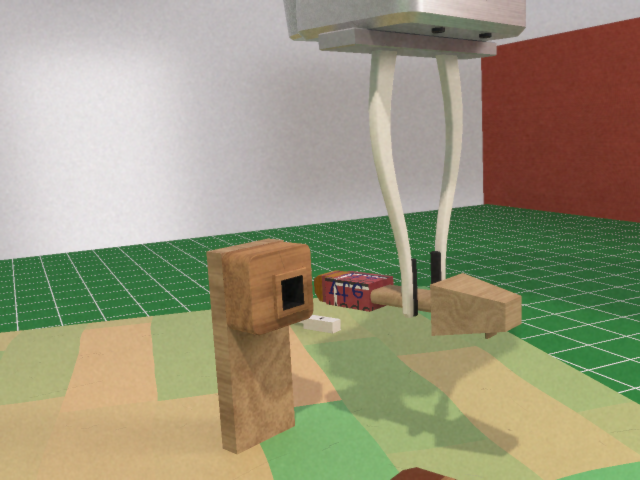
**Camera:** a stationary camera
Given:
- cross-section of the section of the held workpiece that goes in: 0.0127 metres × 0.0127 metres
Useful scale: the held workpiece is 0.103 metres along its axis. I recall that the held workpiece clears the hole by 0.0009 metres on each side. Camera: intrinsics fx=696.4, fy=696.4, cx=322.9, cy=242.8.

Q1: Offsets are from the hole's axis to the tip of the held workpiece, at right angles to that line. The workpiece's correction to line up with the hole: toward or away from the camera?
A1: Toward

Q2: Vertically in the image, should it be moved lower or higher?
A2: Lower

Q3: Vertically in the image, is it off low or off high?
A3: High
